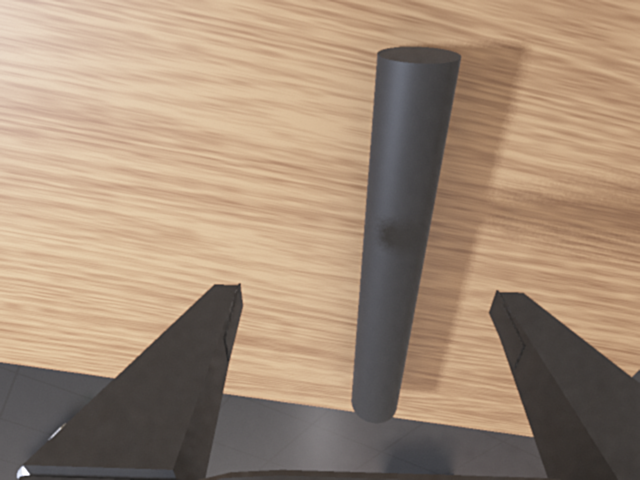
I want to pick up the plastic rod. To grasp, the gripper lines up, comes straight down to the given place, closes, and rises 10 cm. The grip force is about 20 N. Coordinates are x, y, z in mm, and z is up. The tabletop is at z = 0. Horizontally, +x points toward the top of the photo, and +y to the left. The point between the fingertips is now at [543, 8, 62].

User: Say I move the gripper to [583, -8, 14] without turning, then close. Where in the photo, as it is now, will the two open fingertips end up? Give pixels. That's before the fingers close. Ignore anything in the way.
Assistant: [302, 108] and [523, 113]

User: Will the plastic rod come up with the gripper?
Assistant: Yes.

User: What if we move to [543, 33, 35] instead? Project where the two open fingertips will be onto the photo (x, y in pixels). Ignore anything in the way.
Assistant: [185, 241] and [397, 247]

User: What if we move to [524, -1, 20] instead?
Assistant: [288, 259] and [471, 264]

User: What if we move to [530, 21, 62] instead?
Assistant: [205, 324] and [440, 330]
